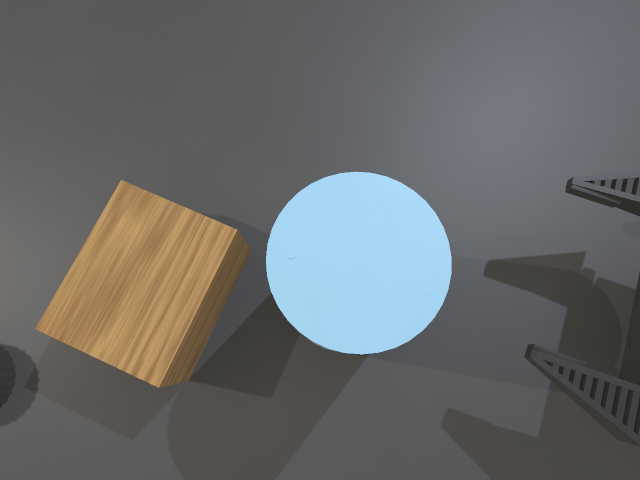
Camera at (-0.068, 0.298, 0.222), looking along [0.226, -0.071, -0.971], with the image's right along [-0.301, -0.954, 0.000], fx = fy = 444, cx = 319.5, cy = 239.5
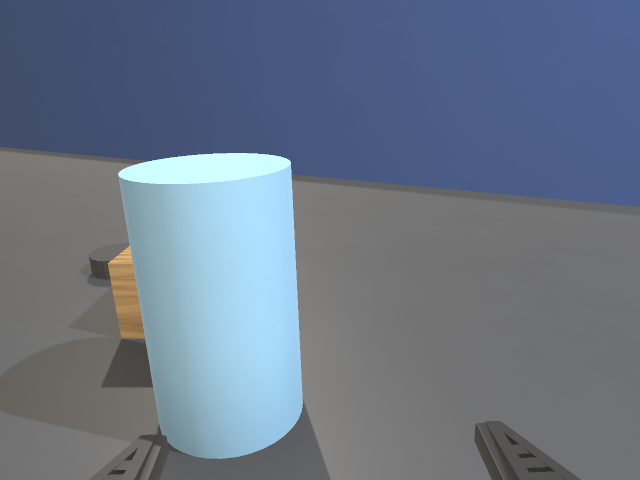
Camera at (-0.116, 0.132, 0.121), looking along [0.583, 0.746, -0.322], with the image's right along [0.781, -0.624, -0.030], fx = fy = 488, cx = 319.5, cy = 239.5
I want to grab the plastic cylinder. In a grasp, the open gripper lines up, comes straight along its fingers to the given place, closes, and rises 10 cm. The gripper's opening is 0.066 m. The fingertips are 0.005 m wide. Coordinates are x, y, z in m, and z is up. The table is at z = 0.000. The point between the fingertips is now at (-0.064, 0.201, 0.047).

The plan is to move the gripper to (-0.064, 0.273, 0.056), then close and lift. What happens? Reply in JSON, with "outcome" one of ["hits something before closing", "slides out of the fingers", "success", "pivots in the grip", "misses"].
{"outcome": "slides out of the fingers"}

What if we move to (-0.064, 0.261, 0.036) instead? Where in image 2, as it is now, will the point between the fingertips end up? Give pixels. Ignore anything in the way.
(203, 364)
